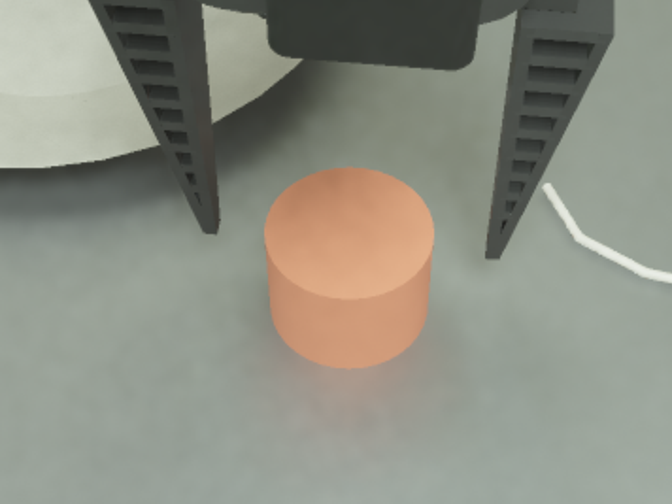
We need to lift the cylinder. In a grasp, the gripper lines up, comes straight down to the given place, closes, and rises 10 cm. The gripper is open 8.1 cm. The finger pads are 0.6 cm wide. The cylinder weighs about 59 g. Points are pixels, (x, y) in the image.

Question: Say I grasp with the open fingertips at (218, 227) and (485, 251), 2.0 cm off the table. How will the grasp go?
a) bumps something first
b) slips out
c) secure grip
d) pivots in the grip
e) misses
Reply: c
